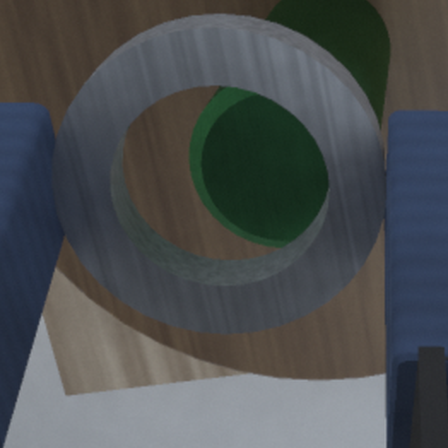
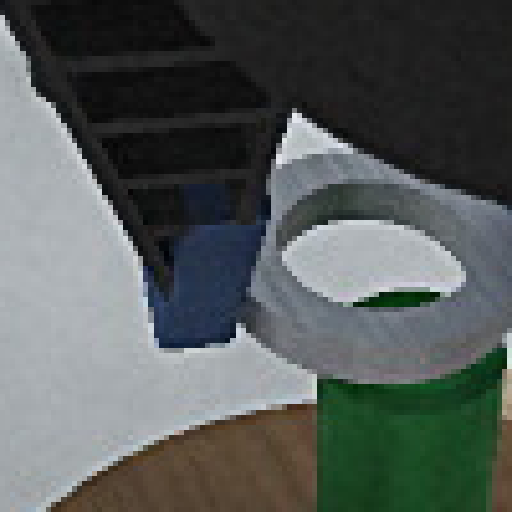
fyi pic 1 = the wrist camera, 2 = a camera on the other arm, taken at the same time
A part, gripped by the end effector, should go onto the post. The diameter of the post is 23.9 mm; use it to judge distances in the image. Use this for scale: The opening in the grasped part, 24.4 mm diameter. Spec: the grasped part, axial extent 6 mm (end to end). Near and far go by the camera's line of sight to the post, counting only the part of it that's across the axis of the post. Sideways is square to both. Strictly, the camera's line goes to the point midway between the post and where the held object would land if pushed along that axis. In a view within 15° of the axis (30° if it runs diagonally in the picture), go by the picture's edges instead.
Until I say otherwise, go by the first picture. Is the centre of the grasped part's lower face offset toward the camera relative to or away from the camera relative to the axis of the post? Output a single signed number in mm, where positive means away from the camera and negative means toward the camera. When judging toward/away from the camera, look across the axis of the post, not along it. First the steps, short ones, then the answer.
The first picture: leading end at [227, 167], post at [280, 168]
The second picture: leading end at [370, 282], post at [413, 339]
Let g be the gap along the axis, d the offset away from the first picture's camera, and s the offset to the right in the first picture
s ≈ -5.9 mm
In the first picture it looks 2.1 mm out along the axis: 0.38 g + 0.92 d + 0.06 s = 2.1
In the second picture it looks 6.7 mm out along the axis: 0.76 g - 0.65 d - 0.05 s = 6.7
Solving: g = 7.9 mm, d = -0.6 mm
So: -0.6
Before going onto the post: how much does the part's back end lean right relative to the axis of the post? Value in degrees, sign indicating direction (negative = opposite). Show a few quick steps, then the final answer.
Leading end at [227, 167]
10 mm back along its center line: [215, 203]
If it were straight, that would be at [210, 200]
The difference has a component of 6.3 px right
At about 9.3 px/mm, that's 6.3 / 9.3 = 0.7 mm
Its back end leans asin(0.7 / 10) = 4° that way, so its leading end points left
So: 4
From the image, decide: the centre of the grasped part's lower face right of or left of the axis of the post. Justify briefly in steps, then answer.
Leading end at [227, 167], post at [280, 168]
Gap along the axis ≈ 8.0 mm
Pushed straight on, it lands at [238, 144]
Its miss has a component of 47.1 px left
Scale that way ≈ 8.03 px/mm
Offset = 47.1 / 8.03 = 5.9 mm
So: Left
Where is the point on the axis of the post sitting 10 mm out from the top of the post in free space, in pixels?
[268, 198]
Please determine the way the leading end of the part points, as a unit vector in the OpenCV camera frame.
[-0.02, -0.33, 0.94]
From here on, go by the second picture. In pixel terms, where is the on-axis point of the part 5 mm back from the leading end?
[374, 251]
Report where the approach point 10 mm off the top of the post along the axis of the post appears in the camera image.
[417, 277]
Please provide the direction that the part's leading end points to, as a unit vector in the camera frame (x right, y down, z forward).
[-0.06, 0.67, 0.74]
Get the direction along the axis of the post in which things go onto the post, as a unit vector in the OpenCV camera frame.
[0.00, 0.69, 0.72]
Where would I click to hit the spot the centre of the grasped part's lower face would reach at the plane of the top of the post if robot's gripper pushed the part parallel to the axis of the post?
[368, 331]
